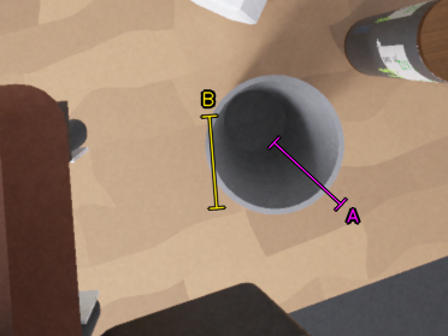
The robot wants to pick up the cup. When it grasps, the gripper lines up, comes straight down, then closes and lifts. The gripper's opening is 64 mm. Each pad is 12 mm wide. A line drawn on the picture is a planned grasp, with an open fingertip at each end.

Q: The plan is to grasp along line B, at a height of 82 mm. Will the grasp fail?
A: Yes
